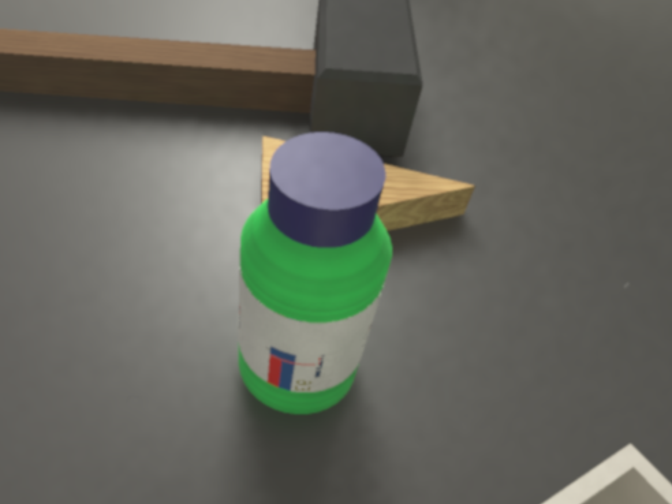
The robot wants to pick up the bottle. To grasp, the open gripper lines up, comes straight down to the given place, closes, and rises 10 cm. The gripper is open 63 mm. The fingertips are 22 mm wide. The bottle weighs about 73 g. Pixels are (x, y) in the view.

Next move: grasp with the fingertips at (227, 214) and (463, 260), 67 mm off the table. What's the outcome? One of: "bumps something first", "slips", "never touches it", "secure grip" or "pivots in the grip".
secure grip
